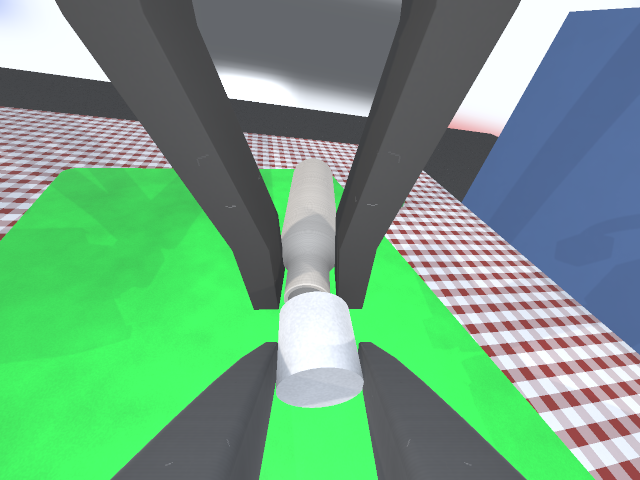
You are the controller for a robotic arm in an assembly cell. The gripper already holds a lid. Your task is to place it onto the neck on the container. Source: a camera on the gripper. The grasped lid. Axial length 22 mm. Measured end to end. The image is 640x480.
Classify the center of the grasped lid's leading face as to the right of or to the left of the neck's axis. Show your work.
Leading end at [314, 314], neck at [307, 300]
Gap along the axis ≈ 5.3 mm
Pushed straight on, it lands at [314, 300]
Its miss has a component of 7.5 px to the right
Scale that way ≈ 2.99 px/mm
Offset = 7.5 / 2.99 = 2.5 mm
Answer: Right

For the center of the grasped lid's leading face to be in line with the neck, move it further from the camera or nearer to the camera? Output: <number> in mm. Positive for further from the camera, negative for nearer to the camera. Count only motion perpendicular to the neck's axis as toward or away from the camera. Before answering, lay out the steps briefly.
Leading end at [314, 314], neck at [307, 300]
Gap along the axis ≈ 5.3 mm
Pushed straight on, it lands at [314, 300]
Its miss has a component of 0.3 px further from the camera
Scale that way ≈ 1.94 px/mm
Offset = 0.3 / 1.94 = 0.2 mm
Answer: -0.2

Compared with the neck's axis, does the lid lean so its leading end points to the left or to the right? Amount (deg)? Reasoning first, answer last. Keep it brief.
Leading end at [314, 314]
20 mm back along its center line: [319, 379]
If it were straight, that would be at [313, 380]
The difference has a component of 6.3 px to the right
At about 3.9 px/mm, that's 6.3 / 3.9 = 1.6 mm
Its tail end leans asin(1.6 / 20) = 5° that way, so its leading end points to the left
Answer: 5° left
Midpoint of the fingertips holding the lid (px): [318, 352]
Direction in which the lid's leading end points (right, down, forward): [-0.08, -0.59, 0.80]
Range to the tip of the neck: 8.8 cm
